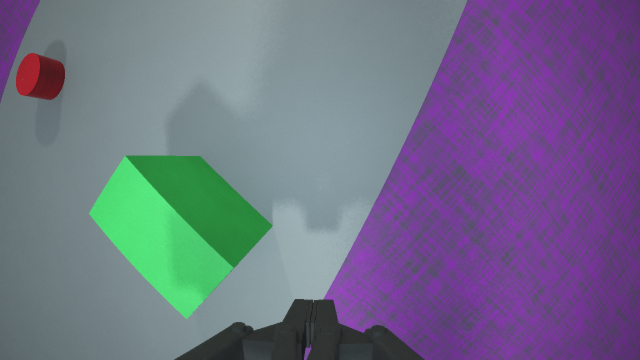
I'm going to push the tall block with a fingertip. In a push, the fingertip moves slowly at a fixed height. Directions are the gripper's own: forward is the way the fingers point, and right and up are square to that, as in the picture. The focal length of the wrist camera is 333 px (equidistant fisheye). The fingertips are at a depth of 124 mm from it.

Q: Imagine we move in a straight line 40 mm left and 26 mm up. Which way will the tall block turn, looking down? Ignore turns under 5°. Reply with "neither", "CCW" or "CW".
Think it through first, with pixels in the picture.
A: The push goes from (314, 310) to (211, 246).
In the picture, it goes mostly left.
The center of mass is at (192, 221). Projected to the push's height, it's at (179, 227).
The push's line passes through the center of mass.
Pushing left, through the center of mass, slides it with almost no turn.
Answer: neither

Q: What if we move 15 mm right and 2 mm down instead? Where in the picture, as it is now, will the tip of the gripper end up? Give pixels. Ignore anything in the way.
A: (351, 315)
